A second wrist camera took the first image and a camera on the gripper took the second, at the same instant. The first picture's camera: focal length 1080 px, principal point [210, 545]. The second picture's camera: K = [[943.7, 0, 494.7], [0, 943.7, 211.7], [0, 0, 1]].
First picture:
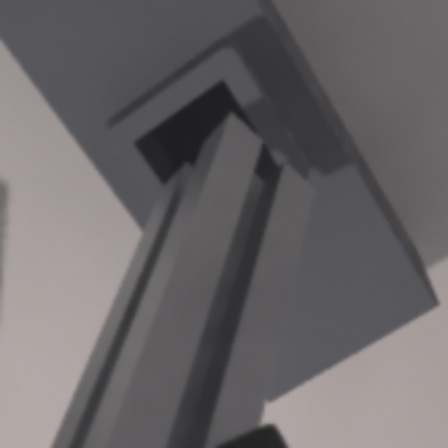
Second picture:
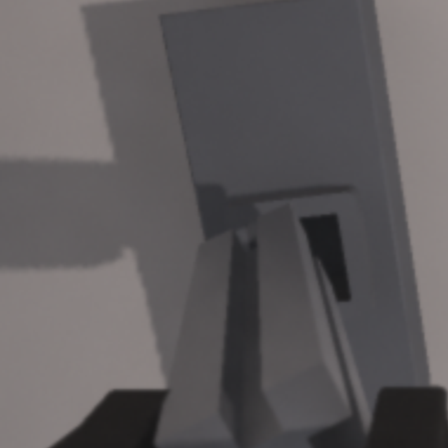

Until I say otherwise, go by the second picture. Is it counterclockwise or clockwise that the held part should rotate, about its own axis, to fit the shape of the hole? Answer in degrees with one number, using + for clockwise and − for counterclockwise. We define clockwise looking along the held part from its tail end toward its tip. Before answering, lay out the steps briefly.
Across its tip, its midline runs from [221, 286] to [311, 244]
Matched to the hole, that would run from [217, 274] to [315, 256]
So it's rolled about 16° counterclockwise
Answer: +16

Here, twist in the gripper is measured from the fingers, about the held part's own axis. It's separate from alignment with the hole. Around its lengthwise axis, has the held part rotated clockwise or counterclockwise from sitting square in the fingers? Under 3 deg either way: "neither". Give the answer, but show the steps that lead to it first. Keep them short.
Across its tip, its midline runs from [221, 286] to [311, 244]
Square in the fingers, that would run from [216, 268] to [315, 262]
So it's rolled about 23° counterclockwise
Answer: Counterclockwise

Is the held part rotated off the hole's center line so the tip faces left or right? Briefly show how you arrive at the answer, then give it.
Tip at [266, 265]
50 mm back along its center line: [272, 345]
If it were straight, that would be at [195, 361]
The difference has a component of 74.9 px right
At about 6.4 px/mm, that's 74.9 / 6.4 = 11.7 mm
Its tail end leans asin(11.7 / 50) = 14° that way, so its tip points left
Answer: Left

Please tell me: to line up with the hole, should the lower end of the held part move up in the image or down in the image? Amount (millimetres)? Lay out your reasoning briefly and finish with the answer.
Tip at [266, 265], hole at [299, 262]
Gap along the axis ≈ 13.1 mm
Pushed straight in, it lands at [279, 247]
Its miss has a component of 15.4 px up in the image
Scale that way ≈ 4.34 px/mm
Offset = 15.4 / 4.34 = 3.5 mm
Answer: Down, 3.5 mm

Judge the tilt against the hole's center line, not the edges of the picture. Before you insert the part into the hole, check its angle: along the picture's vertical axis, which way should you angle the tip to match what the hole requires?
Up

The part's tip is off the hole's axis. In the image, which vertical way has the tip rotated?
Down

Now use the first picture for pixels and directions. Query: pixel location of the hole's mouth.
[207, 157]

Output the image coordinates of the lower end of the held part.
[237, 188]

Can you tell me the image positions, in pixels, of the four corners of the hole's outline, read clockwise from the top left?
[132, 142], [223, 78], [281, 171], [194, 229]

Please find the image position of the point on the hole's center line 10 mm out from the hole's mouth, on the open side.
[208, 175]

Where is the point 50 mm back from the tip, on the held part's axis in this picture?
[183, 351]

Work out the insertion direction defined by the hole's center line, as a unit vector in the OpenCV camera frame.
[-0.01, -0.62, 0.79]

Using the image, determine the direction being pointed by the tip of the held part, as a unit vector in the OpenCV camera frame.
[0.18, -0.71, 0.68]

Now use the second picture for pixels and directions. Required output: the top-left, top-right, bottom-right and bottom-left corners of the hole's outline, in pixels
[245, 224], [337, 213], [351, 300], [261, 311]

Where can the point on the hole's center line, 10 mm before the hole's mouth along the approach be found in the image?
[290, 276]

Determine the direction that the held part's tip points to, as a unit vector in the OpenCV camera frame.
[-0.25, -0.20, 0.95]

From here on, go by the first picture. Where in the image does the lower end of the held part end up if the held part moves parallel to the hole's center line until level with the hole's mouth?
[235, 164]
